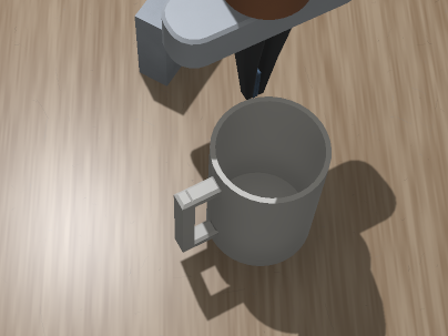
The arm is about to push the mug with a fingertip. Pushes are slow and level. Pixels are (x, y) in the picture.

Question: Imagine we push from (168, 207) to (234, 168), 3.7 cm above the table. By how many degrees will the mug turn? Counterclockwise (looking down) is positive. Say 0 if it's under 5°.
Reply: -32
